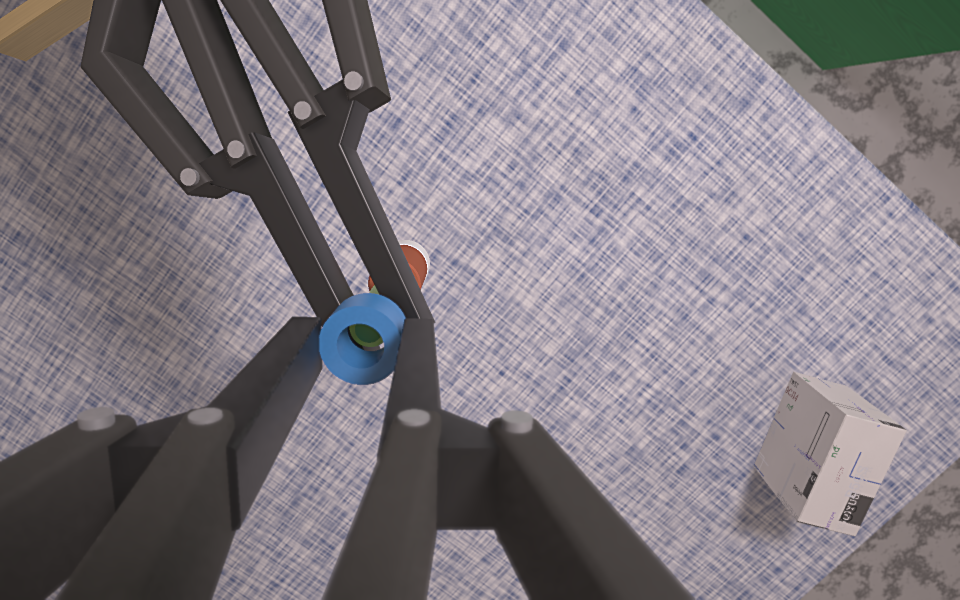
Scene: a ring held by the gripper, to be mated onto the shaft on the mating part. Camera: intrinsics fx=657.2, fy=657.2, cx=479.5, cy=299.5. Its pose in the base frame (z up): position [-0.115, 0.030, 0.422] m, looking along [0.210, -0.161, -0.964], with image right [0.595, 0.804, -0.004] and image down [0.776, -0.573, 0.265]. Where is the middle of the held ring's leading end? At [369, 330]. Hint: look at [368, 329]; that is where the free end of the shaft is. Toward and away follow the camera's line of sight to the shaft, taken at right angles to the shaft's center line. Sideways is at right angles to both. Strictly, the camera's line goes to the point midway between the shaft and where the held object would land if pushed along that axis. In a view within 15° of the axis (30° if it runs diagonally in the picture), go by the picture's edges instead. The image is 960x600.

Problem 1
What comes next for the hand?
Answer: It's lined up and straight, so push it straight on.
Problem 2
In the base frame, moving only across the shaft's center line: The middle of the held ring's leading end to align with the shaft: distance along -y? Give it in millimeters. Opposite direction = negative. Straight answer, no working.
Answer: 0.2
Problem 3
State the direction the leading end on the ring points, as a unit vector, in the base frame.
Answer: [0.01, 0.00, -1.00]
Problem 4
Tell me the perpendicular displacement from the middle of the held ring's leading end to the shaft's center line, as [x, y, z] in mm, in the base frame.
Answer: [-0.2, -0.2, 0.0]
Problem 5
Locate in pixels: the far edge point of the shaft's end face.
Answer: [362, 341]
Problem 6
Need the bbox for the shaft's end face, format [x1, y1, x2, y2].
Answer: [354, 316, 382, 342]
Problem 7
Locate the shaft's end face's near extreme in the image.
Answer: [375, 318]
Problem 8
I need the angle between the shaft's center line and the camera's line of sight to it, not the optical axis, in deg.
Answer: 20°
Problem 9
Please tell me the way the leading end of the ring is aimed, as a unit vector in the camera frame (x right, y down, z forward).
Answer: [0.01, -0.26, 0.97]
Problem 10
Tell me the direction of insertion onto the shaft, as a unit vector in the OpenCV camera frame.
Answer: [0.01, -0.26, 0.97]
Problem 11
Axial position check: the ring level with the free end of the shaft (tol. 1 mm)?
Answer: Yes
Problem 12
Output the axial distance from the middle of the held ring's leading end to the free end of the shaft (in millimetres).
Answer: 0.4 mm
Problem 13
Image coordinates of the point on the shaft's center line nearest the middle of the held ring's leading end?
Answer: [368, 330]
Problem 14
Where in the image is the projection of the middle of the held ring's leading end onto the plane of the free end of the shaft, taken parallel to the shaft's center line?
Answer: [369, 329]
